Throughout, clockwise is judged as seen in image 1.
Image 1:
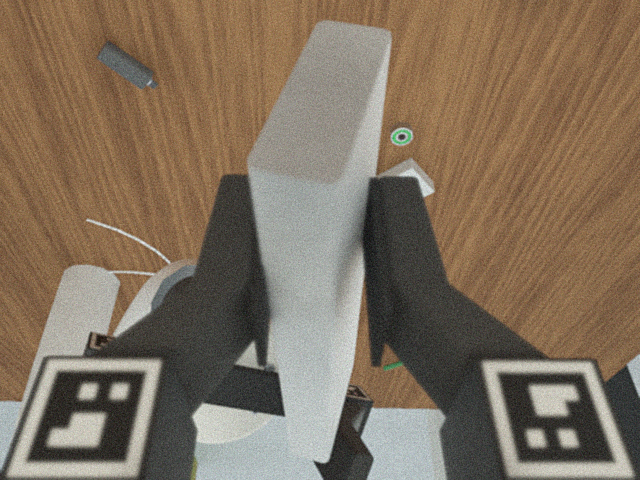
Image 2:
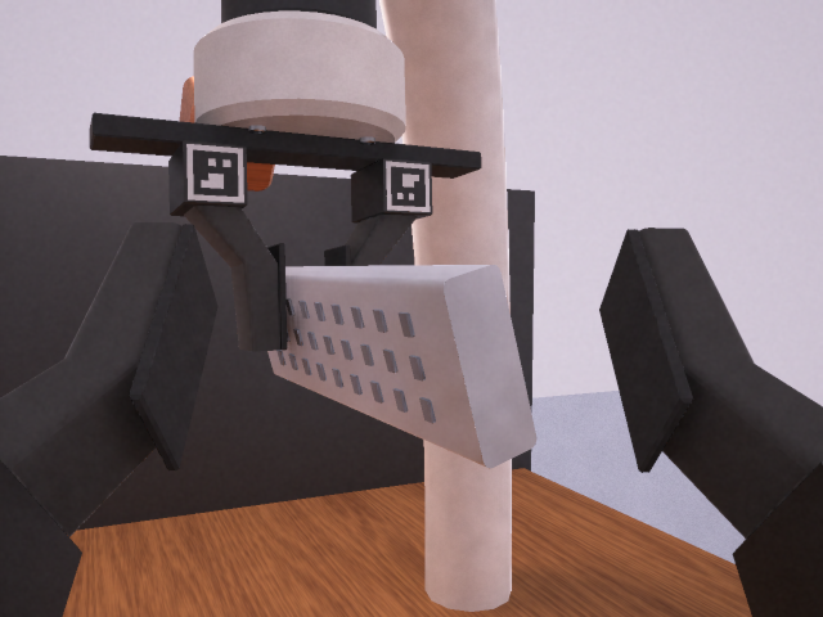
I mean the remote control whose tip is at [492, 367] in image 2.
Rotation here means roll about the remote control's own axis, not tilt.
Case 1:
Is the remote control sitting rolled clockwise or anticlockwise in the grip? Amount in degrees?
clockwise, 15.8°
